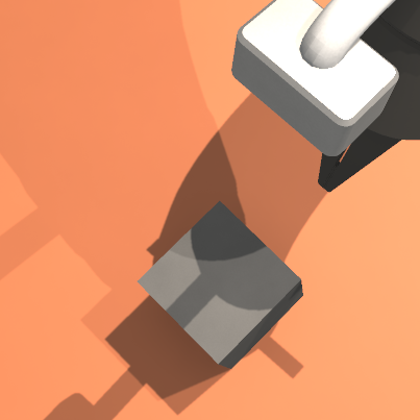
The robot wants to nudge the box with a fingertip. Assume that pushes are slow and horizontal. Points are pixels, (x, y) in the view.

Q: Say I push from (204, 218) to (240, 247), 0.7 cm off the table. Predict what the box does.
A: It slides, and turns clockwise by about 20° (seen from above).
